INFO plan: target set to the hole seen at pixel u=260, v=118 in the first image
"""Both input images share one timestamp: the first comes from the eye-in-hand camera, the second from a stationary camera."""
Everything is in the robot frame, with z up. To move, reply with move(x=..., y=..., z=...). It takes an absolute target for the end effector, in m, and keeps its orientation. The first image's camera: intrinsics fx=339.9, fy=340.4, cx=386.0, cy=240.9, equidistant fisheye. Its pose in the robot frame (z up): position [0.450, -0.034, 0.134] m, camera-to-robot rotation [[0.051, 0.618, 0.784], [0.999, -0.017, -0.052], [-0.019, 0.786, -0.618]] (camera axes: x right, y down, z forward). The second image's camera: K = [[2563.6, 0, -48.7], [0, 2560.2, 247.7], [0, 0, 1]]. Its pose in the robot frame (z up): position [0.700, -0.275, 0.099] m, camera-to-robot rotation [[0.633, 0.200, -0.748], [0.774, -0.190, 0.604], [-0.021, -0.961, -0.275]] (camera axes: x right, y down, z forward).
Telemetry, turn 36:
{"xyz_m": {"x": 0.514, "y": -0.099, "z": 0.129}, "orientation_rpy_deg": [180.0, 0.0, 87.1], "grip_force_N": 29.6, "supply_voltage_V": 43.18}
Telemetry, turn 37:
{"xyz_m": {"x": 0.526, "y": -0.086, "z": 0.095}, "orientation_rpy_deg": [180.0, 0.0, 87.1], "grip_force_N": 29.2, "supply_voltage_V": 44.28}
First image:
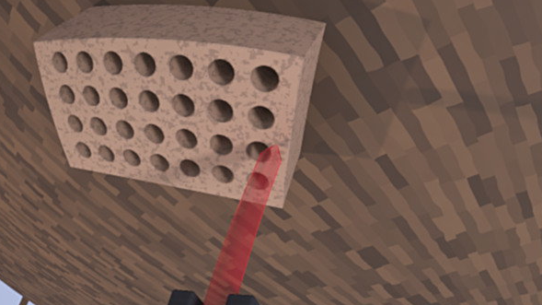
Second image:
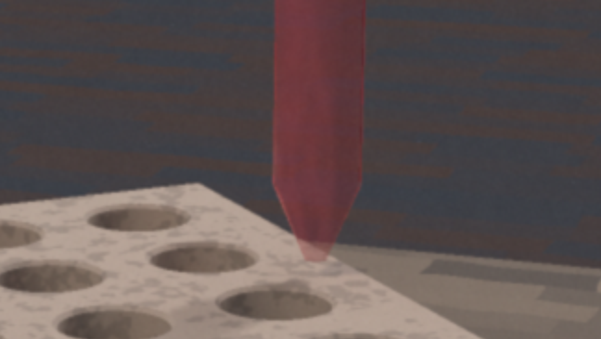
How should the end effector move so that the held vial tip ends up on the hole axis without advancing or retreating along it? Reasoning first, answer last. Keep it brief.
Now at {"x": 0.526, "y": -0.086, "z": 0.095}
Move by {"x": -0.013, "y": -0.004, "z": 0.000}
x: 0.526 - 0.013 = 0.513
y: -0.086 - 0.004 = -0.090
z: 0.095 + 0.000 = 0.095
Answer: move(x=0.513, y=-0.090, z=0.095)

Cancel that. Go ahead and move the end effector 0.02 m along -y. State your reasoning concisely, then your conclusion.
Now at {"x": 0.526, "y": -0.086, "z": 0.095}
Move by {"x": 0.000, "y": -0.020, "z": 0.000}
x: 0.526 + 0.000 = 0.526
y: -0.086 - 0.020 = -0.106
z: 0.095 + 0.000 = 0.095
Answer: move(x=0.526, y=-0.106, z=0.095)

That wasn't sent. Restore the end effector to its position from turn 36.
move(x=0.514, y=-0.099, z=0.129)
